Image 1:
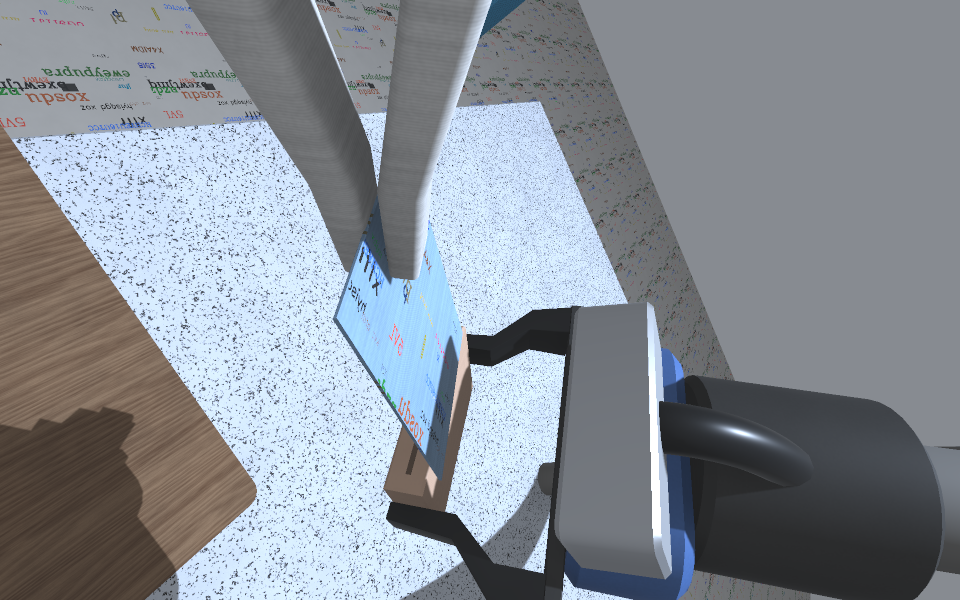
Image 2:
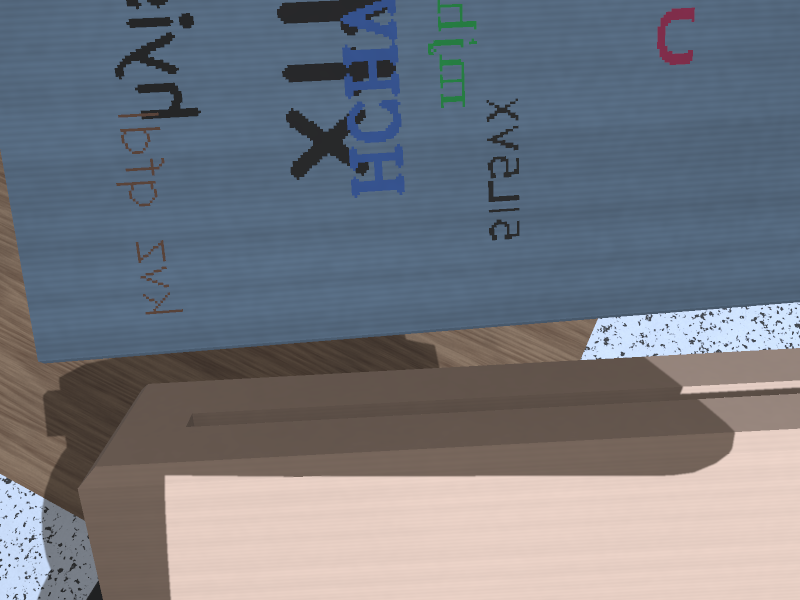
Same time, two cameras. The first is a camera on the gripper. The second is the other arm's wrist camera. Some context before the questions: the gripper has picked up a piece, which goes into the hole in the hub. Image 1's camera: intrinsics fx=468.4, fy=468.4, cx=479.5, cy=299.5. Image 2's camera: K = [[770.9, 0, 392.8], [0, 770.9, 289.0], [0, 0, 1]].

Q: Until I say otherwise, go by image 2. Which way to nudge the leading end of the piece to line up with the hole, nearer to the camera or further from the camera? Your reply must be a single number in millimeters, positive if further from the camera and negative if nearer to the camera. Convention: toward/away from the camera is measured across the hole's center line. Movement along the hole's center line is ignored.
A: 10.9
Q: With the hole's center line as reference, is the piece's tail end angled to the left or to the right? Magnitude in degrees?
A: left, 1°
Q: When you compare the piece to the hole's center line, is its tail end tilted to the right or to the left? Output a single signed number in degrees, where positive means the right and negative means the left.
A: -1
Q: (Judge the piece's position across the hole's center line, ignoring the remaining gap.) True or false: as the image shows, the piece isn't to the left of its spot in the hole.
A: False
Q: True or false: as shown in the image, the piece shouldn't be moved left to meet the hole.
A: True
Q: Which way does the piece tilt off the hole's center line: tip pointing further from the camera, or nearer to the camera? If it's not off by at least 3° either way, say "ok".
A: nearer
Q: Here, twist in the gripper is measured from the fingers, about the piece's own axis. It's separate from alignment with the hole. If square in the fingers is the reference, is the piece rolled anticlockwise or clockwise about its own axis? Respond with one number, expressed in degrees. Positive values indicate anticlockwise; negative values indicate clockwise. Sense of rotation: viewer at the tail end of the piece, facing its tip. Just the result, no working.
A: 0
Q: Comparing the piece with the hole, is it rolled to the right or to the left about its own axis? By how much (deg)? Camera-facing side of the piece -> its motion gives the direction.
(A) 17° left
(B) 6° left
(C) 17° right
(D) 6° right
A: D
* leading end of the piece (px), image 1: (452, 399)
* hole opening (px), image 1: (429, 398)
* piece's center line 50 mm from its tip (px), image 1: (417, 313)
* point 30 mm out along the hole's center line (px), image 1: (416, 358)
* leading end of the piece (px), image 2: (568, 319)
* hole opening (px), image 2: (579, 398)
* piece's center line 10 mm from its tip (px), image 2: (569, 126)
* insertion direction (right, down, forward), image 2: [0.06, 0.94, 0.34]
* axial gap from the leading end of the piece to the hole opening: 10.4 mm
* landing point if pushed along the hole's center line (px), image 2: (565, 487)
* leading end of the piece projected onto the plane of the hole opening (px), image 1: (454, 411)
